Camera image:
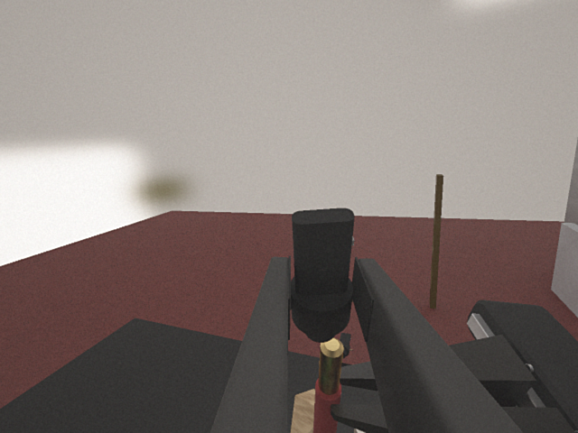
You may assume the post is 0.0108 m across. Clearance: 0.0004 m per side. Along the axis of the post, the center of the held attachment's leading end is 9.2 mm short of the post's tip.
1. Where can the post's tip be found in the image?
[332, 344]
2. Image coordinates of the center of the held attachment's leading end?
[320, 327]
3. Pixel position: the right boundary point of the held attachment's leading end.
[337, 329]
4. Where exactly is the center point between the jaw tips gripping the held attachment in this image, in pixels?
[321, 274]
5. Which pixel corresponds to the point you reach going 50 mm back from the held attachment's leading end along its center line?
[322, 243]
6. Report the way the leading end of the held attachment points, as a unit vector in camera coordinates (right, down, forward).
[0.05, 0.83, 0.56]
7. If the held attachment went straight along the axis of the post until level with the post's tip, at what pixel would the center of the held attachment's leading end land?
[319, 341]
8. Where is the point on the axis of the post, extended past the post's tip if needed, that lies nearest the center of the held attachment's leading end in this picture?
[333, 330]
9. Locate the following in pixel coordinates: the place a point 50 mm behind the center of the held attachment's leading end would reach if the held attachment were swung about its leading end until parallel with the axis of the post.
[325, 235]
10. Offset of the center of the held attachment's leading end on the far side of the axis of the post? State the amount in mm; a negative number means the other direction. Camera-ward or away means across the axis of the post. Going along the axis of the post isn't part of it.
1
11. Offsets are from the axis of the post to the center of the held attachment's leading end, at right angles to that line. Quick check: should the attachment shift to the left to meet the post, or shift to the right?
It should shift to the right.
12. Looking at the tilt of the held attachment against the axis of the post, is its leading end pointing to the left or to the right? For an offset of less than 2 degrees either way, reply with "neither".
neither
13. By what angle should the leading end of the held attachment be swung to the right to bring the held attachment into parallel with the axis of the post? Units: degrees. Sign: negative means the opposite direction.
-0.8
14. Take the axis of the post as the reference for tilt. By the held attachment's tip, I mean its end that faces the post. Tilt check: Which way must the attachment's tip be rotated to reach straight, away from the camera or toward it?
The tip must be rotated 5.9° toward the camera.
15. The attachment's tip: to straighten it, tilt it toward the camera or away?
Toward, by 5.9°.
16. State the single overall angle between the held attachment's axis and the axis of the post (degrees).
6.0 degrees
